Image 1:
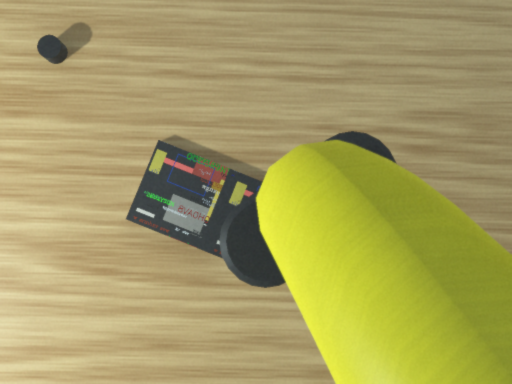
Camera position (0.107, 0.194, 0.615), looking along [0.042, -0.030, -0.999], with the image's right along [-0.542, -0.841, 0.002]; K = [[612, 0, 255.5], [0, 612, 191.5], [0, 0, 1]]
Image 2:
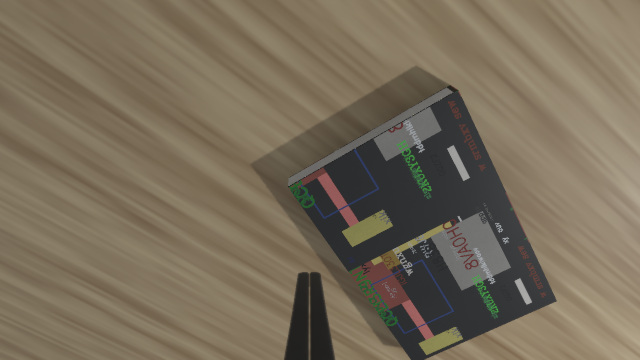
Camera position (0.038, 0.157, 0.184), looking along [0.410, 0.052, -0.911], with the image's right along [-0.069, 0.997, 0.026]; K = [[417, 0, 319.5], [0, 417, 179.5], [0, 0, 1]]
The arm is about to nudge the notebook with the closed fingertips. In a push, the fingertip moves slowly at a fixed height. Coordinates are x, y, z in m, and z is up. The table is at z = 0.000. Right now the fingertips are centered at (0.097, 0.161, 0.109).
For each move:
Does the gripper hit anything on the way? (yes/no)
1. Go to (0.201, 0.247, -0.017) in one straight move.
yes
